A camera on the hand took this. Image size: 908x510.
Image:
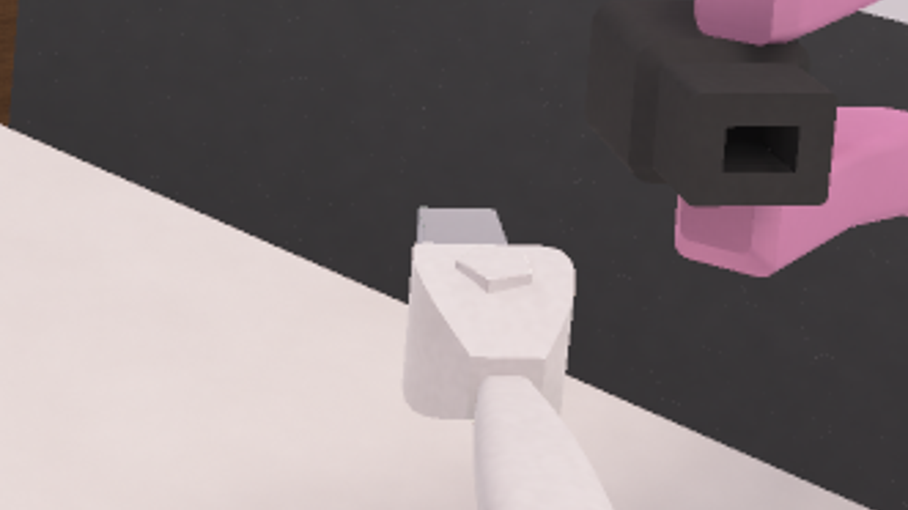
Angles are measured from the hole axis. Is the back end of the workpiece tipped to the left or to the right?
left
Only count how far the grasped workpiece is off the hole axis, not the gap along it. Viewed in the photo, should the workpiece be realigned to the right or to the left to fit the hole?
Right
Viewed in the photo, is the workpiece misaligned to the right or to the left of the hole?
Left
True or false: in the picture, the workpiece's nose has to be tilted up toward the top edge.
False
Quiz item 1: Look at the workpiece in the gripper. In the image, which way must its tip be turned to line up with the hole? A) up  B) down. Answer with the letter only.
B
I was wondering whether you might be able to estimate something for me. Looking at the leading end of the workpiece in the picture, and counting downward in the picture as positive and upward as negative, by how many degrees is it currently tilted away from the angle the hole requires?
-7.2°
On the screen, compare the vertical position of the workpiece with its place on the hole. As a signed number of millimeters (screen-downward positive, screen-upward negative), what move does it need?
-2.6 mm
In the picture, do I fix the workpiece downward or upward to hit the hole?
Fix it upward in the picture.
